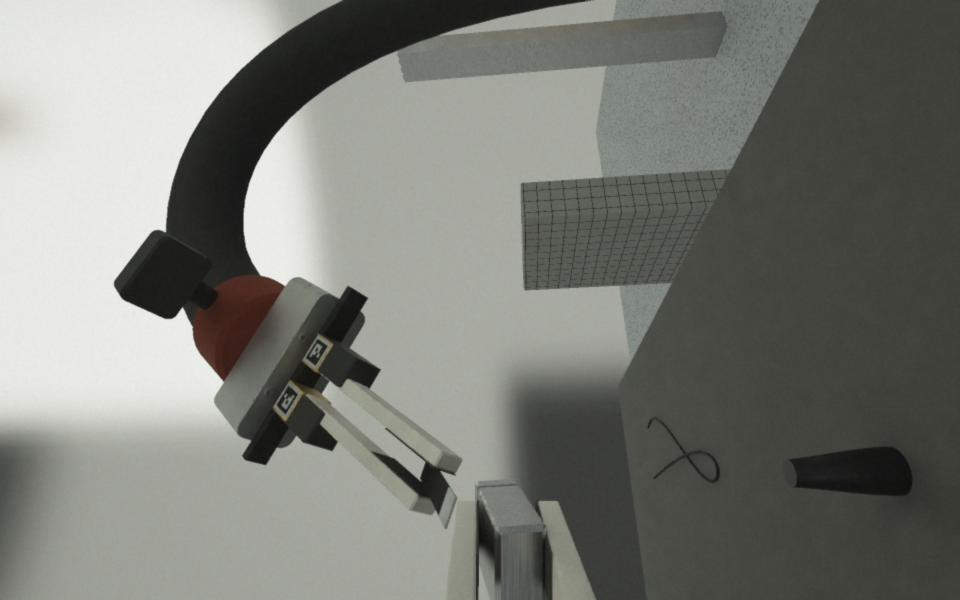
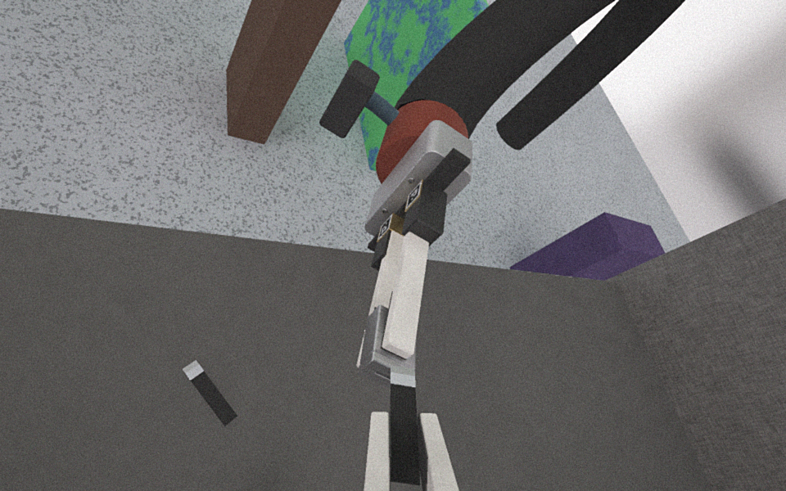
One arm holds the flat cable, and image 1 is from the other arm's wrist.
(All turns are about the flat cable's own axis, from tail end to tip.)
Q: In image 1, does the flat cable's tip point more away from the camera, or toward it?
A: toward
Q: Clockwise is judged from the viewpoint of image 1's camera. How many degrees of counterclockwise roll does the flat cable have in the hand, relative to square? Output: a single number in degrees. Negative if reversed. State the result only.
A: 11
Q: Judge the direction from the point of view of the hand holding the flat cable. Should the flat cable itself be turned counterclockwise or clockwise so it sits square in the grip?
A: counterclockwise
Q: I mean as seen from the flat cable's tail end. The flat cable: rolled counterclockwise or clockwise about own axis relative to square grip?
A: clockwise
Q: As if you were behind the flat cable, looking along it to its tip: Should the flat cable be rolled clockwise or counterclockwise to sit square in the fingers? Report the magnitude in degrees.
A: 11° counterclockwise
